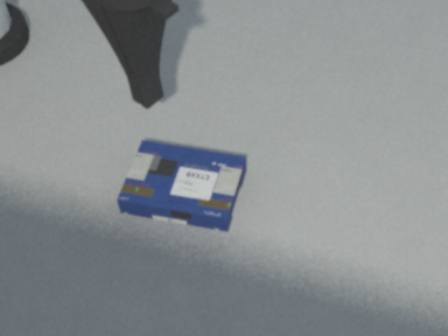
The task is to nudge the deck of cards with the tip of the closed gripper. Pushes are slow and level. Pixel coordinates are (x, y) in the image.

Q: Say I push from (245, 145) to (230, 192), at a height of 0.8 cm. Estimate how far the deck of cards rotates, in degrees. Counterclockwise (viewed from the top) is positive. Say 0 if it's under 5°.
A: -33
